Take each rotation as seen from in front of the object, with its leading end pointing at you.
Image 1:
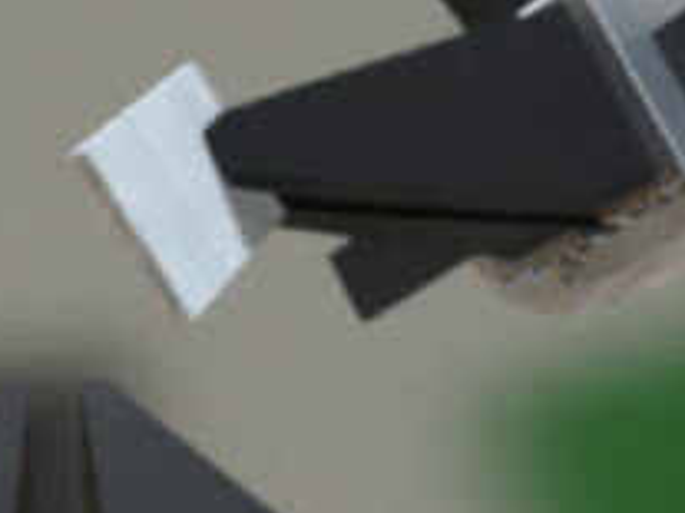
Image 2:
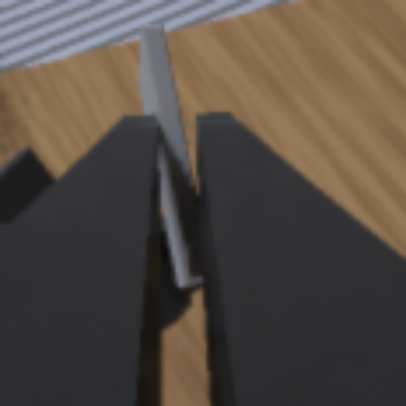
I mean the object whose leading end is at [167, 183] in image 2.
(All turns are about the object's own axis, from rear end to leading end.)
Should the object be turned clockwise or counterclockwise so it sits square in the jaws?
counterclockwise

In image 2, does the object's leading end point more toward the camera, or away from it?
away

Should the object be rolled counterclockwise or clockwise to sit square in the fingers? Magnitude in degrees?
counterclockwise, 9 deg
